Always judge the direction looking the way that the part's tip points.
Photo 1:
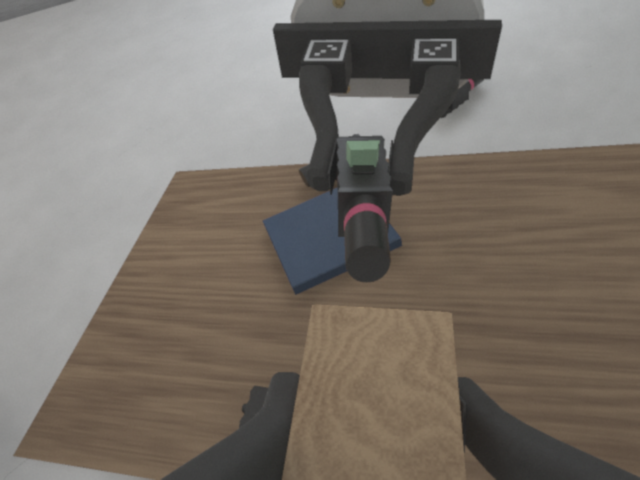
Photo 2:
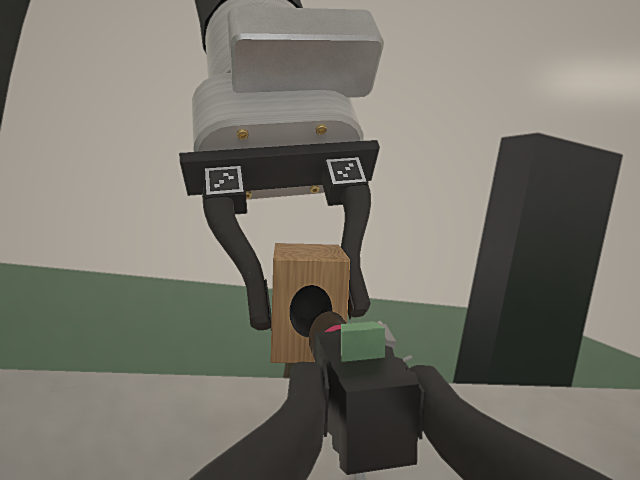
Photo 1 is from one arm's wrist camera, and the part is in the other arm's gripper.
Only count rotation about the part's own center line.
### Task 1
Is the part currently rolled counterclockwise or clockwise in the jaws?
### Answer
counterclockwise
